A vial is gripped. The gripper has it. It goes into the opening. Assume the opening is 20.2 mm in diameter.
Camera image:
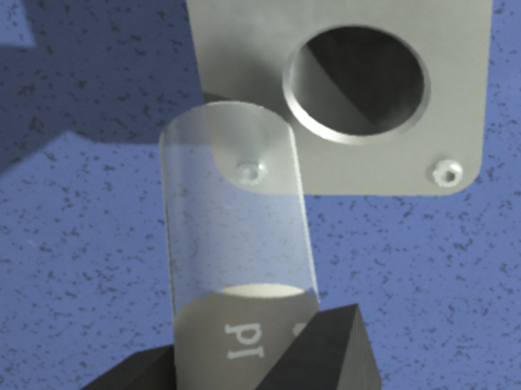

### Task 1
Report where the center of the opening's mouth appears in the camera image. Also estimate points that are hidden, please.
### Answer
[357, 87]
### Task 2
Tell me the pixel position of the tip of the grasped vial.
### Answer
[227, 137]
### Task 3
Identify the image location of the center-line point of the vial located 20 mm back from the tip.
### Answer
[240, 252]
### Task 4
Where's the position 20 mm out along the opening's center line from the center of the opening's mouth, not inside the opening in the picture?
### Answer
[352, 171]
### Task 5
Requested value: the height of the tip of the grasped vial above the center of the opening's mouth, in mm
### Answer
4.8
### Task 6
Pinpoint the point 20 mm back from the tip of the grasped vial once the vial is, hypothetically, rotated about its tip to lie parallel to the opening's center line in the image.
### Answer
[207, 228]
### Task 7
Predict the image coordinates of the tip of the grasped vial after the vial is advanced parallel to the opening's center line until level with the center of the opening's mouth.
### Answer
[231, 118]
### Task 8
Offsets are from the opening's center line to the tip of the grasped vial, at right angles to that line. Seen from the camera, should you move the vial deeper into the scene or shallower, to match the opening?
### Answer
Shallower
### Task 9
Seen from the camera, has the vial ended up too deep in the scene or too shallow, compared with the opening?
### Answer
Too deep
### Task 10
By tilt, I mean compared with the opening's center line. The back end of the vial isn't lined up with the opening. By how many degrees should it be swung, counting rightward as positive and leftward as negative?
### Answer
-13.0°
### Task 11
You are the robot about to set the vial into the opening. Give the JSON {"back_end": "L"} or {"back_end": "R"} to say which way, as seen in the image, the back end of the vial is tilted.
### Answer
{"back_end": "R"}
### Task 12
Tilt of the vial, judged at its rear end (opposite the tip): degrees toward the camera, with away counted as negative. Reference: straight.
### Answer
-14.8°
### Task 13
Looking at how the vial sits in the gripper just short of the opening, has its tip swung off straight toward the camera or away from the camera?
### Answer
Its tip has swung 14.8° toward the camera.
